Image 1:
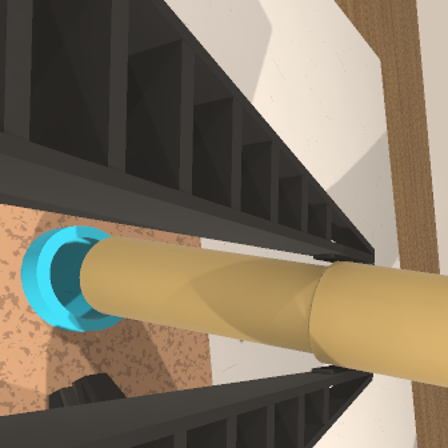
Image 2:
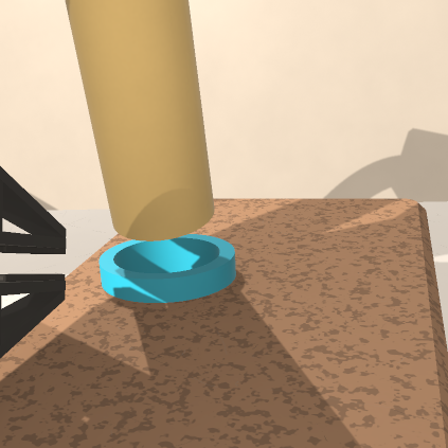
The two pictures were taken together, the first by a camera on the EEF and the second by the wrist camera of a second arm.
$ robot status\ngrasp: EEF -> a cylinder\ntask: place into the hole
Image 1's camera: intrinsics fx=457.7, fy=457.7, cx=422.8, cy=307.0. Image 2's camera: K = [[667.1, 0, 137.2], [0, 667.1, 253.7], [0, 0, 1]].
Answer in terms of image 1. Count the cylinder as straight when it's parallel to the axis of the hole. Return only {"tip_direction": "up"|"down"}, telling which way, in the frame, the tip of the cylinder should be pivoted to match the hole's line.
{"tip_direction": "down"}
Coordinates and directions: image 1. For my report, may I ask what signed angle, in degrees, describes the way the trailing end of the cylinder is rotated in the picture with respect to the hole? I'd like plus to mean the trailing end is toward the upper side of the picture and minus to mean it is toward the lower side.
-12°
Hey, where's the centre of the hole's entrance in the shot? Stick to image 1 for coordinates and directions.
(91, 278)
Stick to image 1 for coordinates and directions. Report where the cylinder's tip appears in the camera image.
(117, 275)
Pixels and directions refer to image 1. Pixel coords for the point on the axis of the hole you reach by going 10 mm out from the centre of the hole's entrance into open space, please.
(125, 275)
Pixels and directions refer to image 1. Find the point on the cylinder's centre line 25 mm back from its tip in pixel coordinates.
(207, 290)
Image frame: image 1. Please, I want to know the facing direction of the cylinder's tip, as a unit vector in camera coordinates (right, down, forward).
[-0.96, -0.15, 0.22]
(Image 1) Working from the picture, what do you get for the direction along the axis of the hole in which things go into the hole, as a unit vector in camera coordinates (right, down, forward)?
[-0.97, 0.06, 0.23]
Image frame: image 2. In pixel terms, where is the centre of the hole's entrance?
(166, 254)
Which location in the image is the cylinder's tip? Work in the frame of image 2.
(163, 215)
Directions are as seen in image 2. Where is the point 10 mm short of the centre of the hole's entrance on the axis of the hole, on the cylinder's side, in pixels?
(162, 202)
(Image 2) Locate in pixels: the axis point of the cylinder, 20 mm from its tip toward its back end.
(145, 111)
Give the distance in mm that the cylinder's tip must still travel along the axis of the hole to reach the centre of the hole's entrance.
7.7 mm
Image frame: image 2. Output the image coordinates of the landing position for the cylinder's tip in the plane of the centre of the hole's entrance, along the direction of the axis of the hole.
(166, 254)
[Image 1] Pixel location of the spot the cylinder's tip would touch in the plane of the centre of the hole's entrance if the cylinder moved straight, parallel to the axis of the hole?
(91, 278)
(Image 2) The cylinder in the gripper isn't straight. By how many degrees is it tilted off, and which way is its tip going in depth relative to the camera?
12°, tip away from the camera
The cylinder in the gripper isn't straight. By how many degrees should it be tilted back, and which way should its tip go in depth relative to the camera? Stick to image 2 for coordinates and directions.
12°, tip toward the camera
